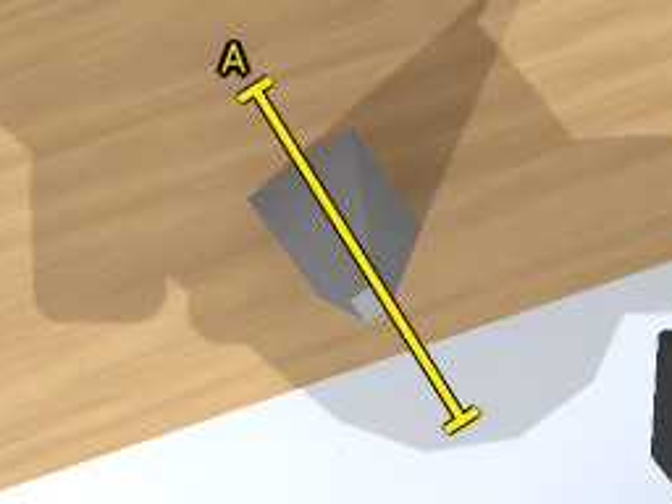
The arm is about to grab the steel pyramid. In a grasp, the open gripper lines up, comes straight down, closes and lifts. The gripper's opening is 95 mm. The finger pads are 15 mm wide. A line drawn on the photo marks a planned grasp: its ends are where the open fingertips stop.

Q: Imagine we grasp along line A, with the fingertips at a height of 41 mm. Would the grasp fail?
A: No
